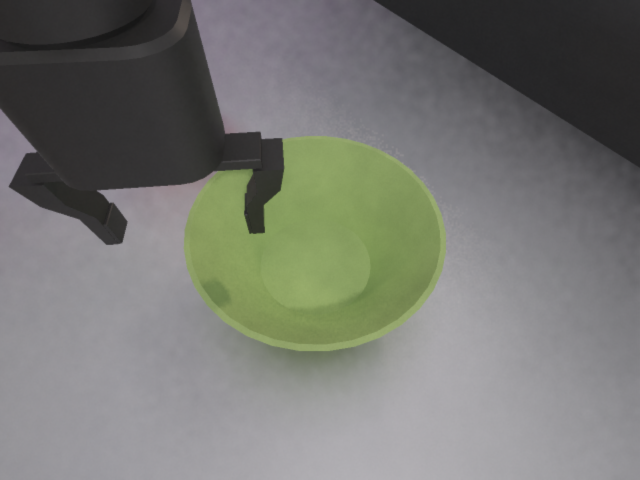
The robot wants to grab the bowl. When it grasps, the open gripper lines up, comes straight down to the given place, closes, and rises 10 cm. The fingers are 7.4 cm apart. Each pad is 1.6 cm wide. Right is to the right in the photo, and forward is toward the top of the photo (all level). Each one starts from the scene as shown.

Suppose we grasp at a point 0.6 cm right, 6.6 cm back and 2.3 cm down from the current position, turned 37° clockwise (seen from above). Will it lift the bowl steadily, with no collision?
No

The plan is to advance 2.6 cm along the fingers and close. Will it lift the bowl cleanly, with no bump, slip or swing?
No.

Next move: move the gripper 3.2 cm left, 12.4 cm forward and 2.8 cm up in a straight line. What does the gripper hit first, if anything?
Nothing

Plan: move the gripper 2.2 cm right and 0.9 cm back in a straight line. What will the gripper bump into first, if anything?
Nothing

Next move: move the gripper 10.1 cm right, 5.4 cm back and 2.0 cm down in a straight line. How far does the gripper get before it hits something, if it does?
About 4.5 cm
